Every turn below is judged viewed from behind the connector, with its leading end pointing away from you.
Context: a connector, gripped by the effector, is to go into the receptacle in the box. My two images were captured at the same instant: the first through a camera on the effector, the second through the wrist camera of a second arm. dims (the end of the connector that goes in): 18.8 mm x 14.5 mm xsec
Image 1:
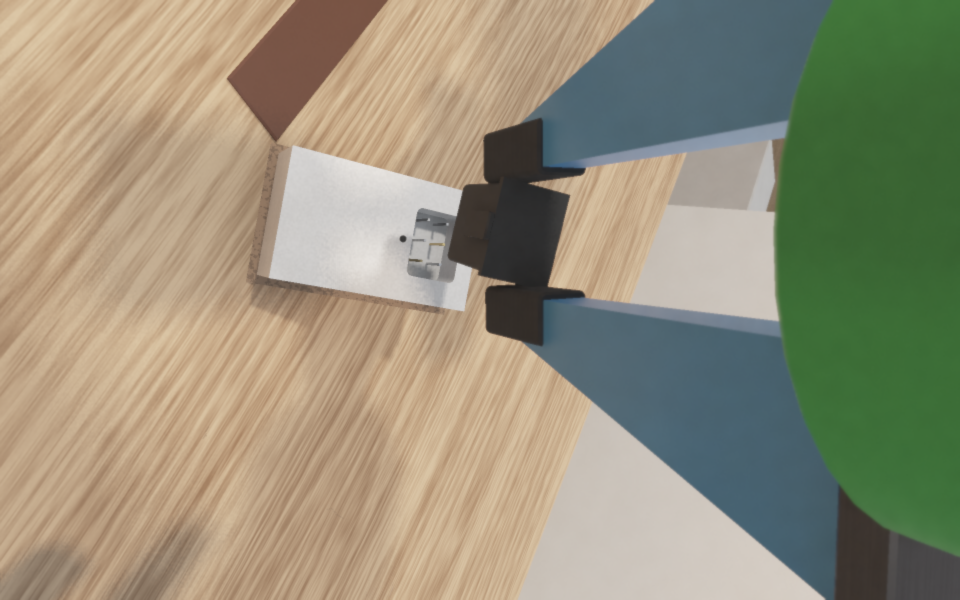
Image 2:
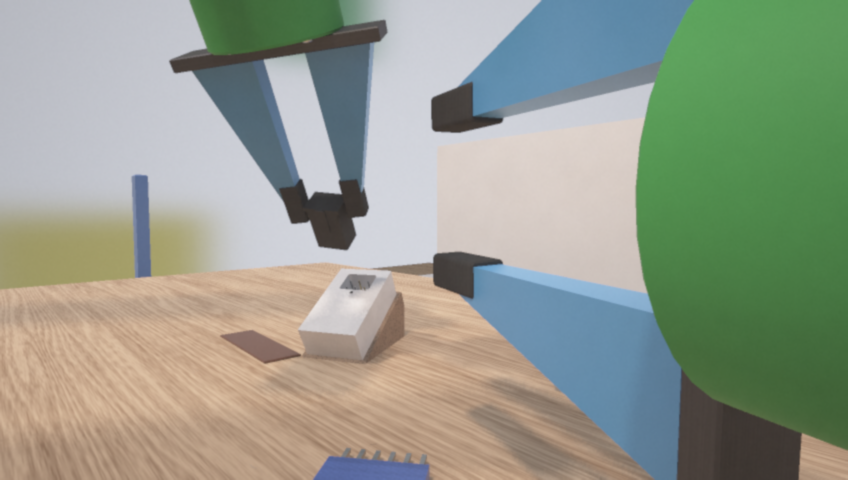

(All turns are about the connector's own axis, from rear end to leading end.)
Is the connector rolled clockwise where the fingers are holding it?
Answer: yes
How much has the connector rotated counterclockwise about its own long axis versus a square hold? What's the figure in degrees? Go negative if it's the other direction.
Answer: -14
